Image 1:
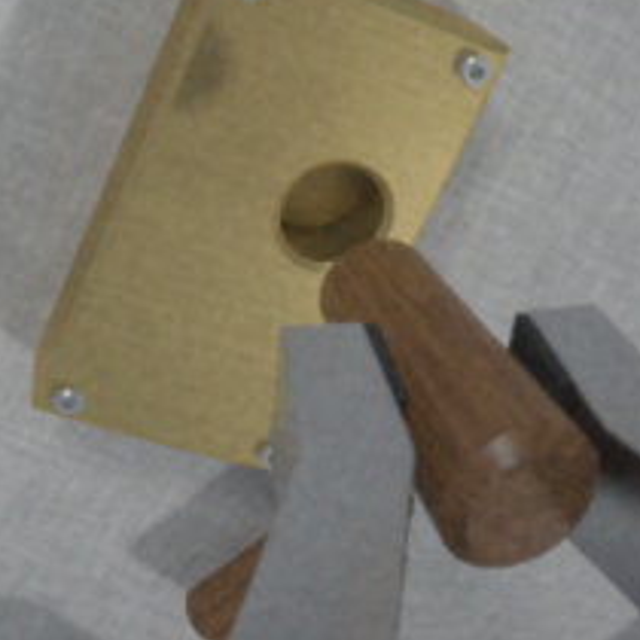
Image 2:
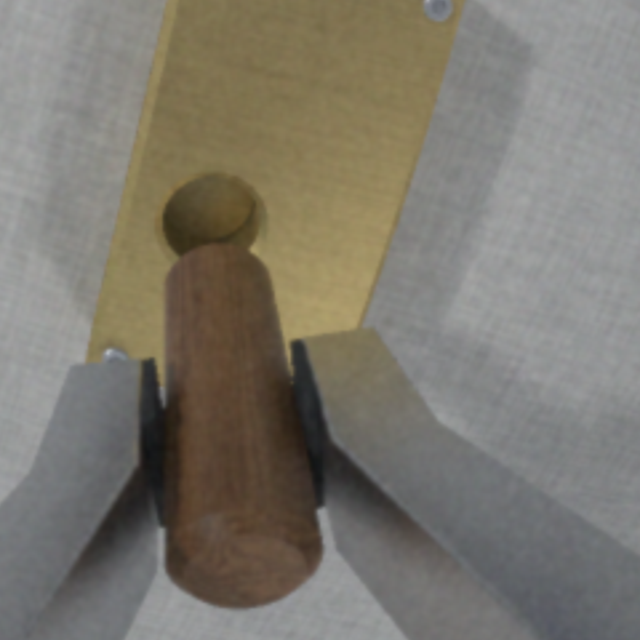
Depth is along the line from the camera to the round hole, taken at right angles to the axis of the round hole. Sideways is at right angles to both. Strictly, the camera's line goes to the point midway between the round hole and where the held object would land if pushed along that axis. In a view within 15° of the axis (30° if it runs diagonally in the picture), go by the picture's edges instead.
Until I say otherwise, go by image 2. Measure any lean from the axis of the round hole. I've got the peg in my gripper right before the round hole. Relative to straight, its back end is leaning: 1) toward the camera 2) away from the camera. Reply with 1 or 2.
2
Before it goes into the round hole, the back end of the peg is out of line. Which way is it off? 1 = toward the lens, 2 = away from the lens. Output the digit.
2
